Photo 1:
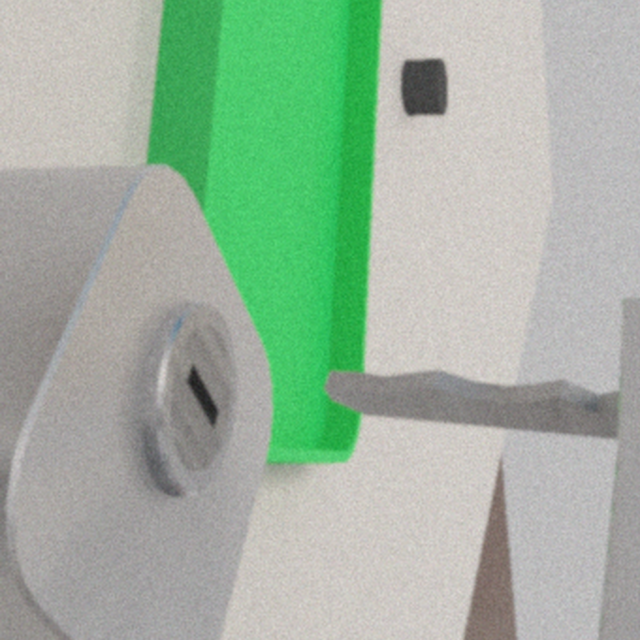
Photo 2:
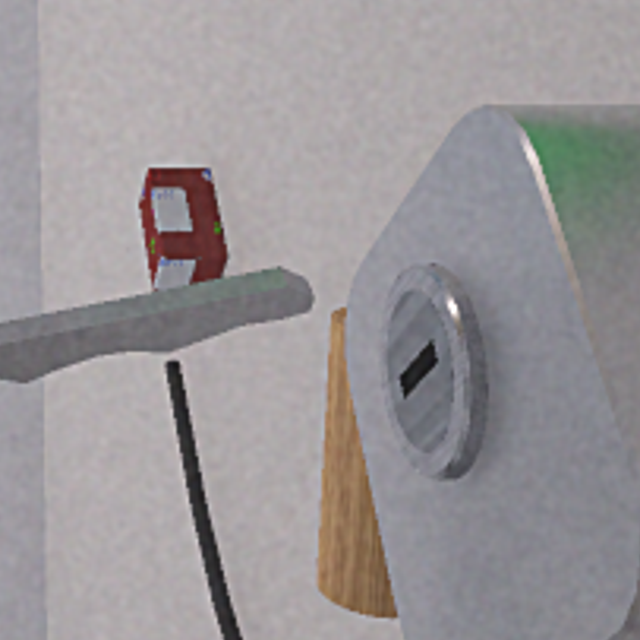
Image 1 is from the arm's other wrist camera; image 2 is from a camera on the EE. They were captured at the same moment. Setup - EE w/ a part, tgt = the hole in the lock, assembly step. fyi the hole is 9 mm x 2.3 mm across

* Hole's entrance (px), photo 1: (203, 397)
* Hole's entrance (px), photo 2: (418, 369)
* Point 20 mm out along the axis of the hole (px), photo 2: (203, 367)
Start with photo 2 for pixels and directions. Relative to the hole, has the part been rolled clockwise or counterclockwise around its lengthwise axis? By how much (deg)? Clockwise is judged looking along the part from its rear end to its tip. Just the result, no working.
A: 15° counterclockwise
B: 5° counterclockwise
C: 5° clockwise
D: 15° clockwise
B
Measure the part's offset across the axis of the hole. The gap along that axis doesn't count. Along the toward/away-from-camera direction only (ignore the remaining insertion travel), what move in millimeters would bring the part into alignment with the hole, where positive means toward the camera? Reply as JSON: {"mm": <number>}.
{"mm": -3}
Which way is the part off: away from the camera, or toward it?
toward
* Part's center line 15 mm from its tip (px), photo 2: (148, 327)
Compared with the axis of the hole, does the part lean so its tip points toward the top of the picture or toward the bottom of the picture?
Up
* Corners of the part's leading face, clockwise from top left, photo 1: (330, 371), (338, 383), (332, 399), (323, 388)
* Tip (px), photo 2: (308, 295)
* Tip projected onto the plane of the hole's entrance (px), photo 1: (230, 388)
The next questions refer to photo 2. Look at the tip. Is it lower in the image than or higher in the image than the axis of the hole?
Higher
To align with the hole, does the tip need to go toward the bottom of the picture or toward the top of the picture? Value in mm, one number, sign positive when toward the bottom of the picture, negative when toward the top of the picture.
7
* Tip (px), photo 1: (331, 385)
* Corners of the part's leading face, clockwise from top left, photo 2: (306, 277), (315, 297), (310, 312), (301, 292)
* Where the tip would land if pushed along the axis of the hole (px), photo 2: (427, 296)
